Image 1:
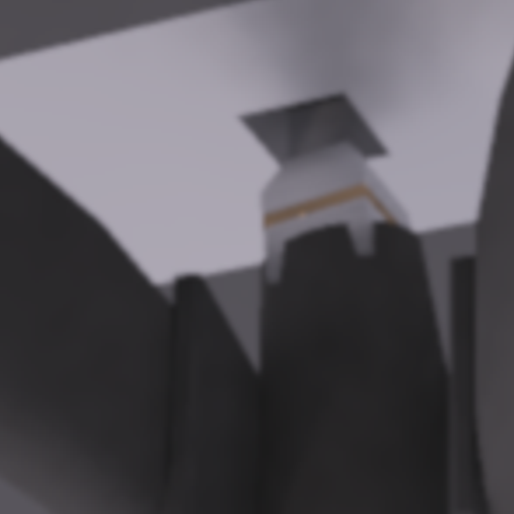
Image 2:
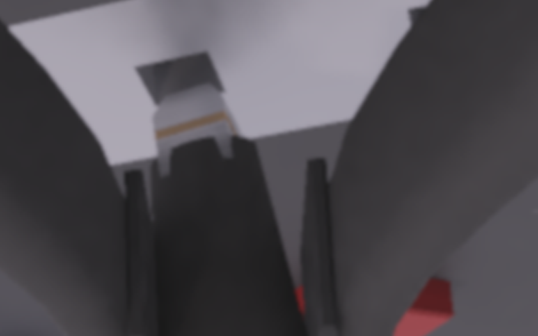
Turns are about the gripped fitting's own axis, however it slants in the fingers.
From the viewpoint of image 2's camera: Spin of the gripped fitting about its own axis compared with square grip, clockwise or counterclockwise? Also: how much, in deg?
14° counterclockwise
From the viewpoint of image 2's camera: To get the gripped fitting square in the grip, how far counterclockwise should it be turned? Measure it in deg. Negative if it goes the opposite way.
-14
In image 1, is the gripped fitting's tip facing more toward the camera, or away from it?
away
